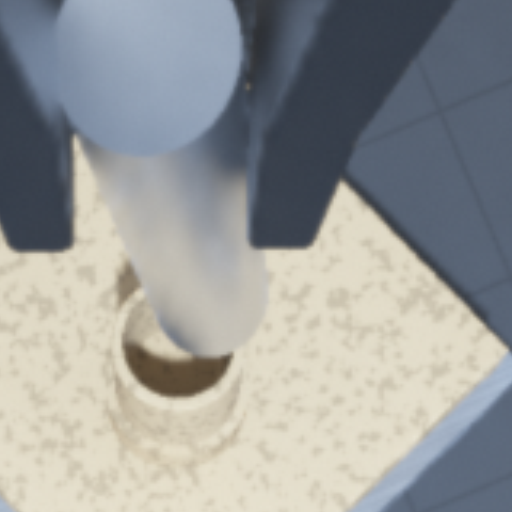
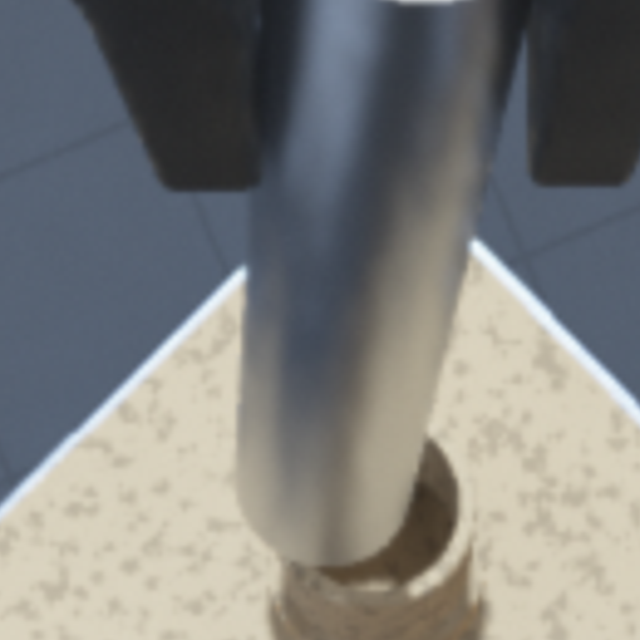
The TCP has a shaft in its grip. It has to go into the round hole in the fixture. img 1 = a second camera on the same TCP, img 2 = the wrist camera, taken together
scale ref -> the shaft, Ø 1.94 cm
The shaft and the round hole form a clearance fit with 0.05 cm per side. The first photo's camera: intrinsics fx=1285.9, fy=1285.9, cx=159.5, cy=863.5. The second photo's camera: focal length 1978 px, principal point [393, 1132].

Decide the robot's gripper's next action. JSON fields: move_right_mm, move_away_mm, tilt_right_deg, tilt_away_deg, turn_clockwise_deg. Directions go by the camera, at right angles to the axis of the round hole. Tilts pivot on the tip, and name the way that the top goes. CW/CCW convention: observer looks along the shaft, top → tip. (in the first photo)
{"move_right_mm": -5.2, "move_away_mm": -2.2, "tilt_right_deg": 6, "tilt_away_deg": 9, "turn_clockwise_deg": 0}
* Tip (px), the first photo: [210, 296]
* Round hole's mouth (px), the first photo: [178, 342]
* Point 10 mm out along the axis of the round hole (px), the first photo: [178, 317]
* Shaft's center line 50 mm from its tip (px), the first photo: [181, 187]
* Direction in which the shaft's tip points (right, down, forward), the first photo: [0.11, -0.15, 0.98]
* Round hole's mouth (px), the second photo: [373, 503]
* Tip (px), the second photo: [322, 482]
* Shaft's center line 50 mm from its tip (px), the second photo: [363, 205]
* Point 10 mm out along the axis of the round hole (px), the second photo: [372, 476]
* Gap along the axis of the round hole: 13.8 mm
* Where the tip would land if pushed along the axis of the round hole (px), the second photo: [327, 520]
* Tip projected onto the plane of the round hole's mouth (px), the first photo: [208, 331]
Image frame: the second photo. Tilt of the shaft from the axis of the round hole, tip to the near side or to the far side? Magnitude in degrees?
Near side, 8°
